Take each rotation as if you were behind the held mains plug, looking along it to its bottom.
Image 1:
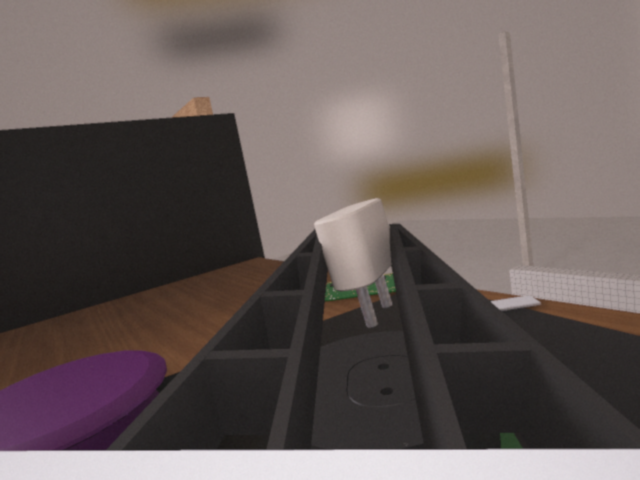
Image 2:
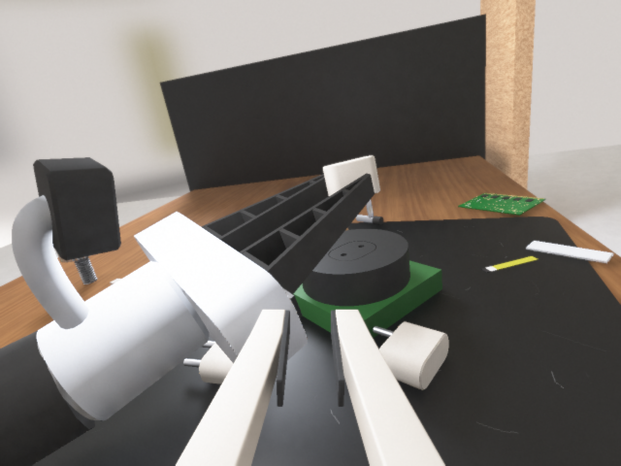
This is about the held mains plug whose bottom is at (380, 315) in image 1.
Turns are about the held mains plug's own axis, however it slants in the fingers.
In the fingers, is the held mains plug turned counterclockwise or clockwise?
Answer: Clockwise
